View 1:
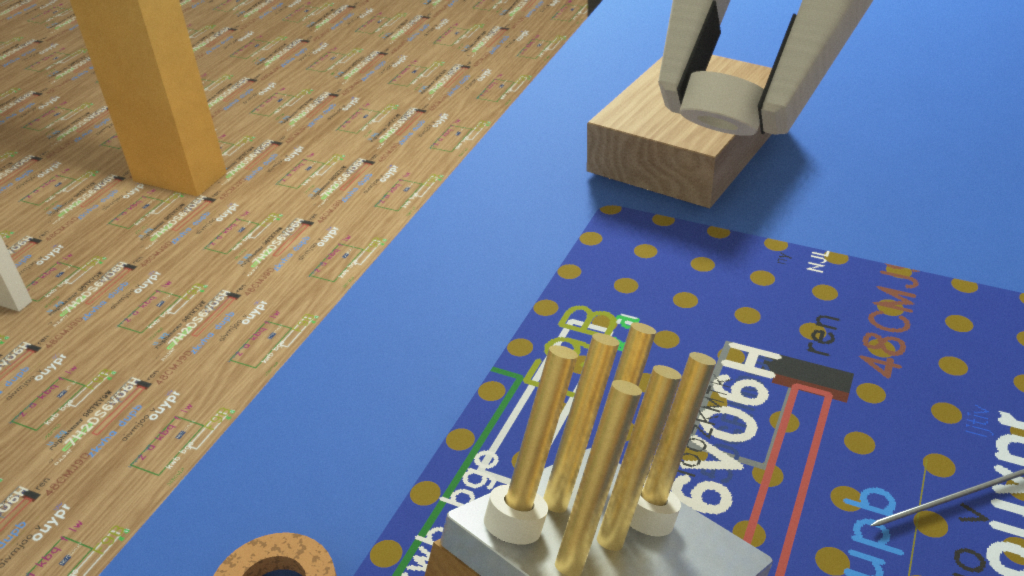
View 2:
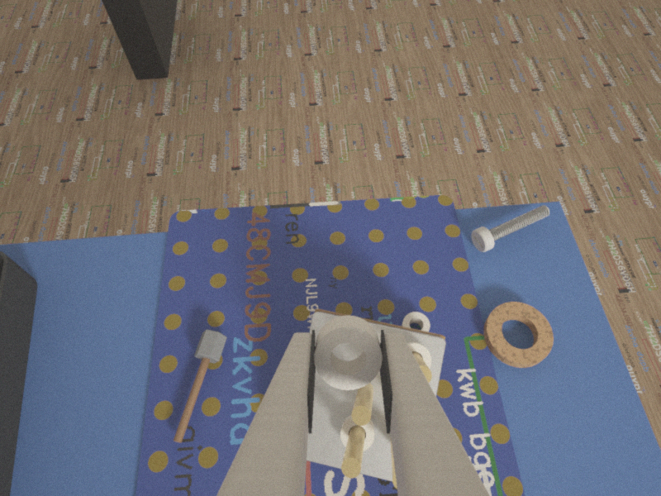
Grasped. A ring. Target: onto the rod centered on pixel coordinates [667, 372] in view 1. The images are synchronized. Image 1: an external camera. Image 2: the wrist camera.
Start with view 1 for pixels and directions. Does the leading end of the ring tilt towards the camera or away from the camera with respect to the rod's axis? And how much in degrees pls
towards, 19°
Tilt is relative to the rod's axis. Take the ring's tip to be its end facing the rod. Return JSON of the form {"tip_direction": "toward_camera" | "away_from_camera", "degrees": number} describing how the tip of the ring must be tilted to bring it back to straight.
{"tip_direction": "away_from_camera", "degrees": 19}
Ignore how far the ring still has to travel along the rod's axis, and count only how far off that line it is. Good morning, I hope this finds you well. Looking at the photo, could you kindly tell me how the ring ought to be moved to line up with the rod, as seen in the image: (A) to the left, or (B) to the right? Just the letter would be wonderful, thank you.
B
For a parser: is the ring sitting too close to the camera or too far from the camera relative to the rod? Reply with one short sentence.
It is too close to the camera.
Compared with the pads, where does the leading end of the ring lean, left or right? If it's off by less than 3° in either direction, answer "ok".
ok
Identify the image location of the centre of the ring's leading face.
x=717, y=122
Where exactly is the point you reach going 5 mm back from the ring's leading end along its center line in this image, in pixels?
x=723, y=103
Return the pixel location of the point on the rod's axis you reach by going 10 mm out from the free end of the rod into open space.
x=677, y=343
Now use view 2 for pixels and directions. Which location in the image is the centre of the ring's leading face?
x=347, y=345
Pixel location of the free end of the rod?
x=361, y=415
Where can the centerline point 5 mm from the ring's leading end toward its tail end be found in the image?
x=347, y=352
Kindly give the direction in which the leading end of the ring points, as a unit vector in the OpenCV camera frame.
[0.00, -0.21, 0.98]
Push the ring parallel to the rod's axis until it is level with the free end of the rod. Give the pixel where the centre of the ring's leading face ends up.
x=359, y=328
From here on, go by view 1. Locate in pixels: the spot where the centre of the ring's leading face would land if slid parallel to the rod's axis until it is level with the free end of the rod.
x=622, y=412
